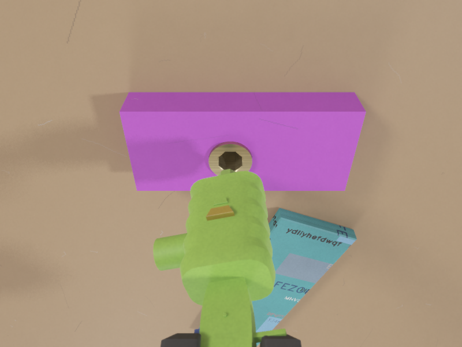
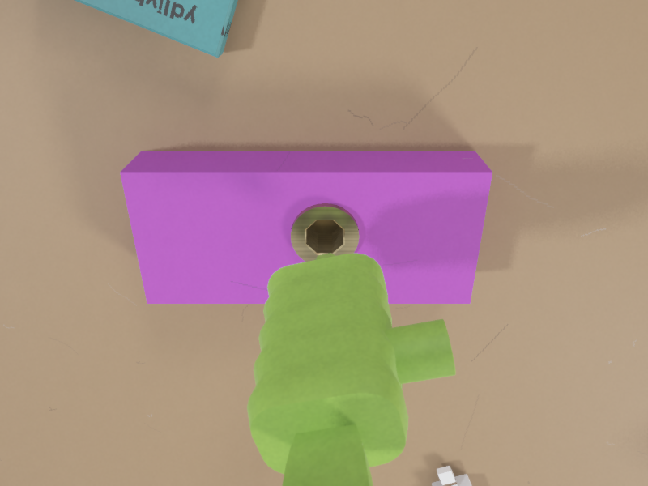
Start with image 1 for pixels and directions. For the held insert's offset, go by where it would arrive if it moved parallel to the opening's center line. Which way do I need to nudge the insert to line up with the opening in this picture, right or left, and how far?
Right, 1 mm
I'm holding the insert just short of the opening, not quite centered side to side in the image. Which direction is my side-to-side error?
Leftward.
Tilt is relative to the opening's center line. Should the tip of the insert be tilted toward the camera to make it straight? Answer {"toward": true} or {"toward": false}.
{"toward": true}
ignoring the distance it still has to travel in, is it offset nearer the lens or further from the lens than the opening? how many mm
nearer the lens, 1 mm
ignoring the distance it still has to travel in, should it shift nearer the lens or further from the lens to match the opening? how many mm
further from the lens, 1 mm
